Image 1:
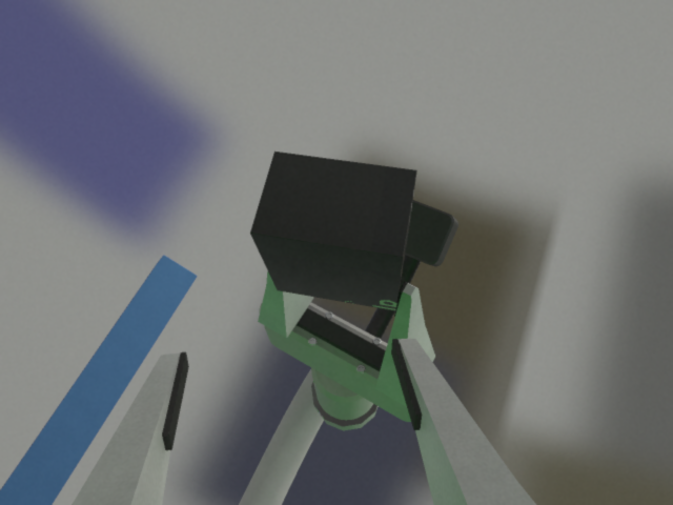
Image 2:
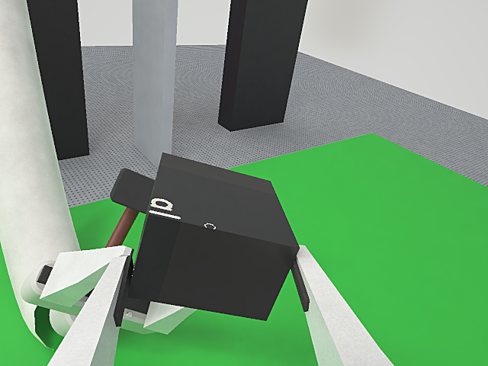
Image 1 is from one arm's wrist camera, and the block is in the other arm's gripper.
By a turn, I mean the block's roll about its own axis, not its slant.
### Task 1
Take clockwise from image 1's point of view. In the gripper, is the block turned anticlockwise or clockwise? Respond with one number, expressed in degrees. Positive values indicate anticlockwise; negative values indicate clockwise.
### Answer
19

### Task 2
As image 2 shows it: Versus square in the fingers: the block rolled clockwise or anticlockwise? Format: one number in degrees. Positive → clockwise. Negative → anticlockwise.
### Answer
19

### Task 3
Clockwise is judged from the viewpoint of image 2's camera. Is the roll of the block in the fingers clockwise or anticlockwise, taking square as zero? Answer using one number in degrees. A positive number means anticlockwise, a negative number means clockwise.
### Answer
-19
